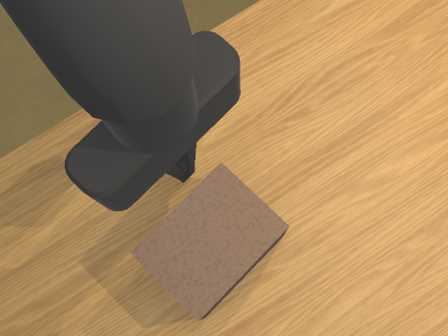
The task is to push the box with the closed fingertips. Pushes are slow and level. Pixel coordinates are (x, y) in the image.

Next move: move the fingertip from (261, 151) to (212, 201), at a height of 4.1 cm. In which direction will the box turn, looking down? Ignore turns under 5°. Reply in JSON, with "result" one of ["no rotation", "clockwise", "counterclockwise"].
{"result": "counterclockwise"}
